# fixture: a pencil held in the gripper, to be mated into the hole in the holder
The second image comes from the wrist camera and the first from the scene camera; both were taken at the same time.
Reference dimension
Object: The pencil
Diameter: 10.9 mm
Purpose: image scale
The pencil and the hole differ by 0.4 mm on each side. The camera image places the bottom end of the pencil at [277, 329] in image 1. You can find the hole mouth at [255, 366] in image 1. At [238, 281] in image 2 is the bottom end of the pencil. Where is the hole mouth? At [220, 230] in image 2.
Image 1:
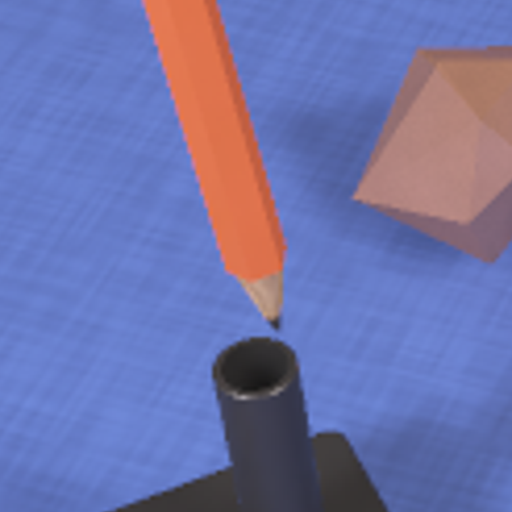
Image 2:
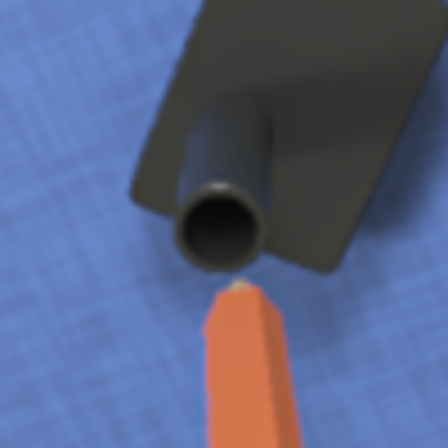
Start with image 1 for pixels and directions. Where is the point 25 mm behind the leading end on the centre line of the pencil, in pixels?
[247, 226]

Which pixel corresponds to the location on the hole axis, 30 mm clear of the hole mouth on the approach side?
[231, 242]

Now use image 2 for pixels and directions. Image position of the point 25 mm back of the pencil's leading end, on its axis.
[244, 340]

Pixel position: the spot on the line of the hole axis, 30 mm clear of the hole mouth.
[211, 307]

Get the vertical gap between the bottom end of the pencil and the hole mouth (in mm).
1.1

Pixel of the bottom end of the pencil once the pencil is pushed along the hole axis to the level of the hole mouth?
[238, 278]

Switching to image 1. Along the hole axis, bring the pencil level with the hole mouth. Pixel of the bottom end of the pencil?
[278, 333]

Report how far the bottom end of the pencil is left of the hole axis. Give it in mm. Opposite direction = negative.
-4.8

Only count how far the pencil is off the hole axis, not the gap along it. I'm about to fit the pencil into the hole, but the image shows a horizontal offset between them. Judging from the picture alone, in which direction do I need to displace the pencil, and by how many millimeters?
Left, 4.8 mm.

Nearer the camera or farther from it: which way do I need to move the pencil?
Nearer the camera.

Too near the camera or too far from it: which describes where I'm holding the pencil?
Too far from it.

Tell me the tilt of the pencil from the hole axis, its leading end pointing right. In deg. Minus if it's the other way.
4

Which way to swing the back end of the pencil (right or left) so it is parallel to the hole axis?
Right

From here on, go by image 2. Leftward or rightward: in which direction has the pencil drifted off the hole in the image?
Rightward
